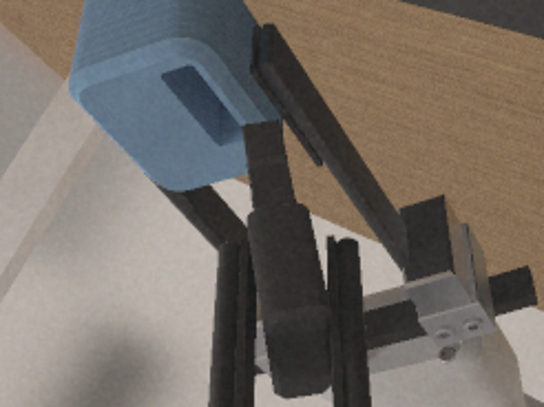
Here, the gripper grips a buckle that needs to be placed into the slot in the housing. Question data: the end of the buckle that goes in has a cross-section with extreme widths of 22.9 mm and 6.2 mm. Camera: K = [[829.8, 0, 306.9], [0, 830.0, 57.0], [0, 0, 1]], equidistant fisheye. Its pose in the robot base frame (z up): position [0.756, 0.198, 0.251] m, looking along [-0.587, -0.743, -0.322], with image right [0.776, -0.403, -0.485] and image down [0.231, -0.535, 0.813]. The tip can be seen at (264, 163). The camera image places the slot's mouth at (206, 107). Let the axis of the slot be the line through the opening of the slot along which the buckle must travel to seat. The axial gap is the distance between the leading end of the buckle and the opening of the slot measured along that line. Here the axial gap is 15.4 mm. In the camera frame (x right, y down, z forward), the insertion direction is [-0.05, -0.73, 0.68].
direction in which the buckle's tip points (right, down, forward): [-0.17, -0.66, 0.73]
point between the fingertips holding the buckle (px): (290, 265)
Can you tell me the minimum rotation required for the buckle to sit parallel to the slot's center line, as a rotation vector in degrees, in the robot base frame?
[2, -8, 0]
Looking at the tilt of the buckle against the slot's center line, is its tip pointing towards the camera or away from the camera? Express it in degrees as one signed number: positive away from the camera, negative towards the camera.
6
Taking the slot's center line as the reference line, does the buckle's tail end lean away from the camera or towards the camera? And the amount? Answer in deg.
towards, 6 degrees
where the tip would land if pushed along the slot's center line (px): (263, 95)
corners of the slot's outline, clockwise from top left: (158, 74), (191, 63), (250, 137), (218, 147)
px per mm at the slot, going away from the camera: 3.4
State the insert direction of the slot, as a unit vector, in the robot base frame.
[-0.60, -0.10, -0.79]
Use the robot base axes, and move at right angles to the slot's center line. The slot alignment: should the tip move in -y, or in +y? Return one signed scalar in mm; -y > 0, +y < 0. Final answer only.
-1.6
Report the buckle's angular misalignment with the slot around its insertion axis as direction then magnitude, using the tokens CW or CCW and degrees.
CW 21
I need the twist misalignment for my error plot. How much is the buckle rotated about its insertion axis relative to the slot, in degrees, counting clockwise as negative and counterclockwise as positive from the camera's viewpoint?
-21°
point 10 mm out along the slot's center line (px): (204, 151)
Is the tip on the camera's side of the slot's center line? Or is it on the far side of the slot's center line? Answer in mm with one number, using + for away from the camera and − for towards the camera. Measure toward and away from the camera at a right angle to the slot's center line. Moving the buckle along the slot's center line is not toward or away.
-3.9
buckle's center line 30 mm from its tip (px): (292, 314)
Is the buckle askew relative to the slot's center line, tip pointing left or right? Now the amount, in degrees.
left, 7 degrees
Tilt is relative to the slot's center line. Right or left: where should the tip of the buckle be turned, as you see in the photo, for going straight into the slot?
right
